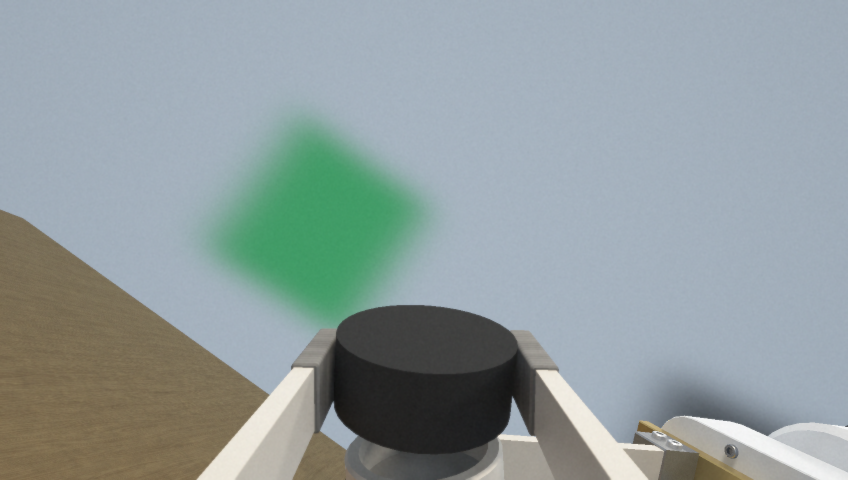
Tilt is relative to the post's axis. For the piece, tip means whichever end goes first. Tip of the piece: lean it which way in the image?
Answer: Right

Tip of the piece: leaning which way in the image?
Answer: Left

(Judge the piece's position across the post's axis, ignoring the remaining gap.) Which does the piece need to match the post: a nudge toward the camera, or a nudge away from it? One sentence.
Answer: It needs a nudge toward the camera.

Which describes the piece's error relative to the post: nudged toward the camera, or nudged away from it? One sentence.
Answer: It's nudged away from the camera.

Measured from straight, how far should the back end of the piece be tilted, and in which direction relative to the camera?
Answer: 6°, away from the camera
